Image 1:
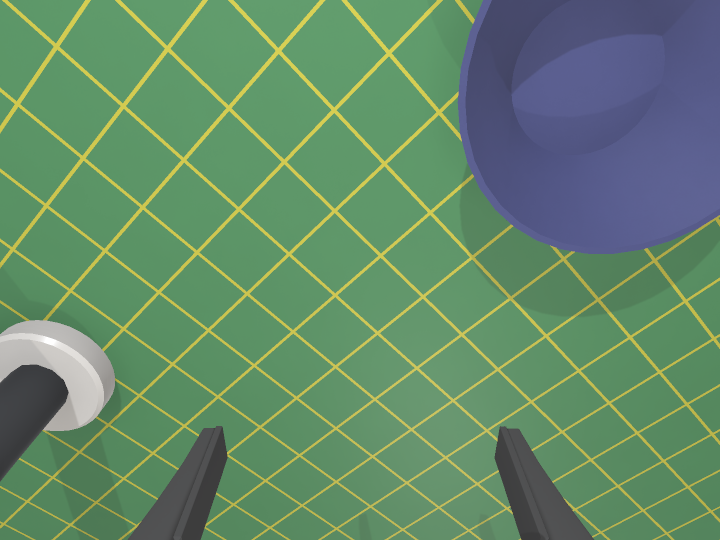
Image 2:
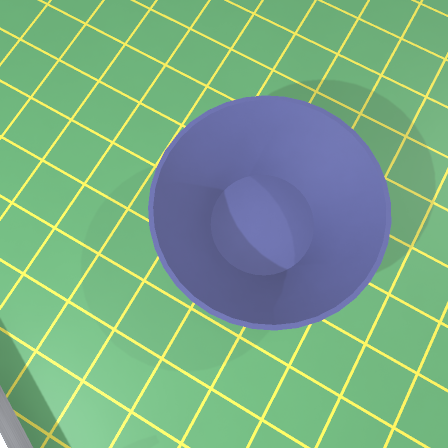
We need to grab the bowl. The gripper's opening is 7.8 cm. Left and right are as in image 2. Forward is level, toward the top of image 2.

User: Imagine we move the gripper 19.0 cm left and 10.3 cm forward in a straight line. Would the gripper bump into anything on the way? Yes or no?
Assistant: No
